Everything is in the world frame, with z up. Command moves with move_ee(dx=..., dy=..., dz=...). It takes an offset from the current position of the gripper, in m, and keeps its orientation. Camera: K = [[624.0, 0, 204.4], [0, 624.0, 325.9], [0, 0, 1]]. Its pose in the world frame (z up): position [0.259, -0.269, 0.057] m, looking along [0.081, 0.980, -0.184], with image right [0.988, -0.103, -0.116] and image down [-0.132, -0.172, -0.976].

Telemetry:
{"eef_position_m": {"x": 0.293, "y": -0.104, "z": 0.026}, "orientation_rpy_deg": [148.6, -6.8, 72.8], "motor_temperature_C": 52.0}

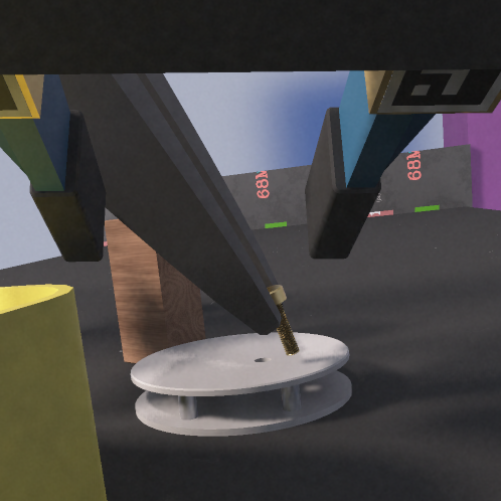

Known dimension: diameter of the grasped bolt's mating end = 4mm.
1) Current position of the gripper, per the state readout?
{"x": 0.293, "y": -0.104, "z": 0.026}
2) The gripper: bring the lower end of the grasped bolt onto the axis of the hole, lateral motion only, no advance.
move_ee(dx=-0.007, dy=0.008, dz=0.000)
